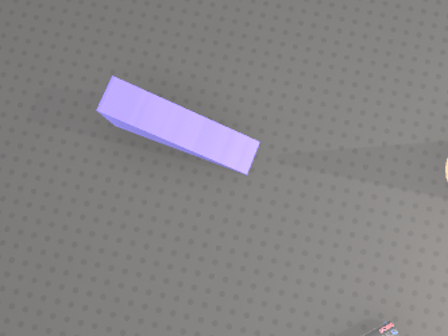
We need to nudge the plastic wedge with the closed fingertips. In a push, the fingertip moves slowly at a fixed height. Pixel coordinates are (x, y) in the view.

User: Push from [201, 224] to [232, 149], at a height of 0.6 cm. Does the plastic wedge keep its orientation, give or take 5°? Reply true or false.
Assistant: false

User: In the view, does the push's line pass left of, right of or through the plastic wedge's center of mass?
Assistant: Right of it

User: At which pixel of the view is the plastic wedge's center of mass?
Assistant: [164, 122]

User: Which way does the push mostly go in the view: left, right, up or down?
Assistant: up
